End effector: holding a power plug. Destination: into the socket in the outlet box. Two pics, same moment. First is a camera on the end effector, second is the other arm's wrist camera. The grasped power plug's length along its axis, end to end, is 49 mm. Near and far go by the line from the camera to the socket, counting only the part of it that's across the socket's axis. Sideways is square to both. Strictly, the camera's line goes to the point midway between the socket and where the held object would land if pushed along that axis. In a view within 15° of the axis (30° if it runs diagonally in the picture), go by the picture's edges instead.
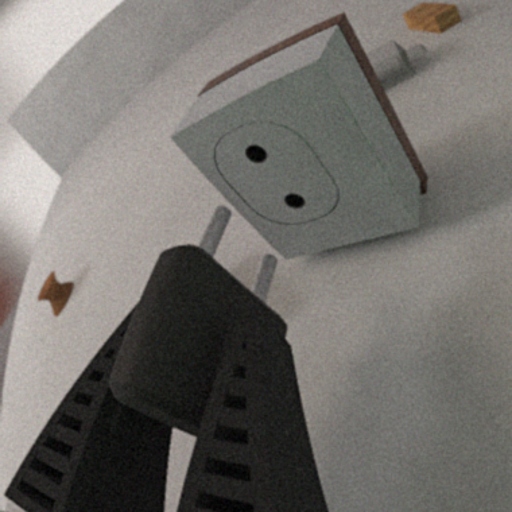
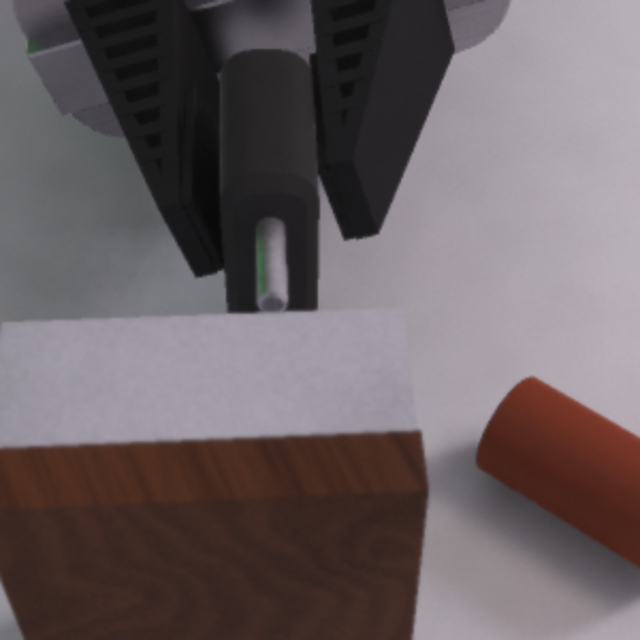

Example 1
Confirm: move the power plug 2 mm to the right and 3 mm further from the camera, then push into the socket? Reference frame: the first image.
Not yet. That move goes the wrong way. Shift the power plug 2 mm to the right and 3 mm nearer to the camera. Then guide it straight in.
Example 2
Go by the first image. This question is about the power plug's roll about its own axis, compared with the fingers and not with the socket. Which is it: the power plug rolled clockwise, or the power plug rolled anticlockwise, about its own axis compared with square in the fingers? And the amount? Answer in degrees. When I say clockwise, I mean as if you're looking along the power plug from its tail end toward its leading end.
Anticlockwise, 17°
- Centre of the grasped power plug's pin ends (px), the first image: (248, 235)
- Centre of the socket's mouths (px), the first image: (276, 178)
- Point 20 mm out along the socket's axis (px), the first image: (255, 235)
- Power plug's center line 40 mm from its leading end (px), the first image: (198, 387)
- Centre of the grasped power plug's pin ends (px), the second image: (273, 348)
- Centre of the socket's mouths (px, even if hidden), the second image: (249, 442)
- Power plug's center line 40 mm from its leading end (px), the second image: (268, 167)
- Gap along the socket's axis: 18 mm
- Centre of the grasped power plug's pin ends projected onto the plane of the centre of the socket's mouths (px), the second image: (277, 443)
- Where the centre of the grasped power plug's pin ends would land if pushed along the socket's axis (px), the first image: (266, 184)
